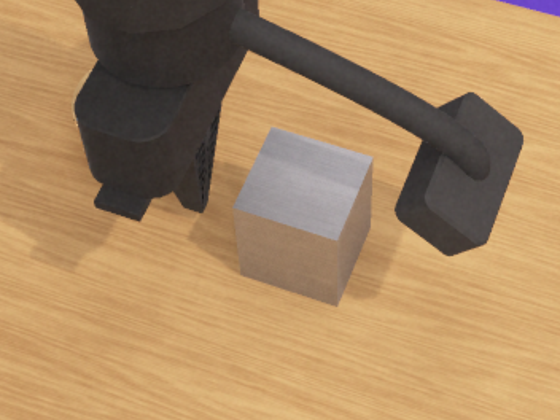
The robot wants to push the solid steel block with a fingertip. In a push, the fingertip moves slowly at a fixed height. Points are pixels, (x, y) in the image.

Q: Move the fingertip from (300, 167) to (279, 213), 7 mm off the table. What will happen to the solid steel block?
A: It slides, and turns counterclockwise by about 20° (seen from above).

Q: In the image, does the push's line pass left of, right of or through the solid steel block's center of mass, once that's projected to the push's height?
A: Left of it

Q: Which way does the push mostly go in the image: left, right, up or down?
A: down
